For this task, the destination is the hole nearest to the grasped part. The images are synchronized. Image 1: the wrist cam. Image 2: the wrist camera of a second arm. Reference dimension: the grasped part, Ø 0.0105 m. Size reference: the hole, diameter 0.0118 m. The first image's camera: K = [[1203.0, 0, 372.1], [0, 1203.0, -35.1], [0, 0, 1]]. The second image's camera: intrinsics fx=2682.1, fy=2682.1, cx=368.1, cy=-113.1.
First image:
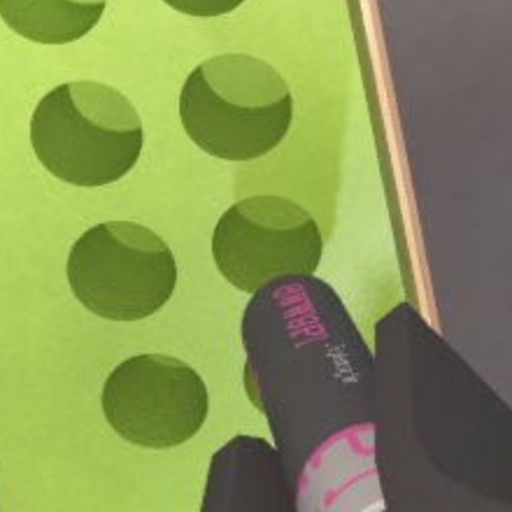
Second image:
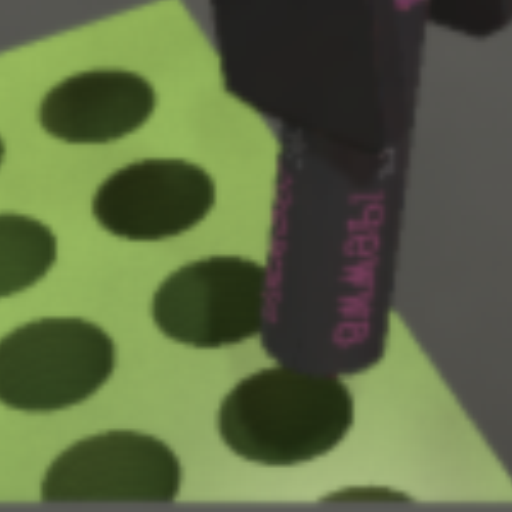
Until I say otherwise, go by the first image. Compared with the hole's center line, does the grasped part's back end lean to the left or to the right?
Right

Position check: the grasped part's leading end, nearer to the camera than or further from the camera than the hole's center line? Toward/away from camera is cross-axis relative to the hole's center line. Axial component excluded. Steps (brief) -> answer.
The first image: leading end at [293, 323], hole at [266, 246]
The second image: leading end at [322, 345], hole at [285, 414]
Let g be the gap along the axis, d the offset away from the first image's camera, and s the offset to the right in the first image
s ≈ 3.9 mm
In the first image it looks 6.9 mm out along the axis: 0.45 g + 0.89 d - 0.03 s = 6.9
In the second image it looks 5.1 mm out along the axis: 0.7 g - 0.71 d - 0.03 s = 5.1
Solving: g = 10.2 mm, d = 2.7 mm
Answer: Further

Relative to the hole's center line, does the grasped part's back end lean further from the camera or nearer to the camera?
Nearer
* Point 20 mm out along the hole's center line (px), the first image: [247, 346]
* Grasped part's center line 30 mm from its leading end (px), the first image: [357, 470]
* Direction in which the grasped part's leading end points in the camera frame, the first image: [-0.22, -0.08, 0.97]
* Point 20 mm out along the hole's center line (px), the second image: [260, 239]
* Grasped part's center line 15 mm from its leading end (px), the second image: [340, 186]
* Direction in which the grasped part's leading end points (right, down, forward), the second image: [-0.10, 0.91, 0.39]
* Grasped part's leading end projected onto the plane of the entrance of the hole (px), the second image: [333, 432]
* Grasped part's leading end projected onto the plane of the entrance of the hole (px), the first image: [299, 274]
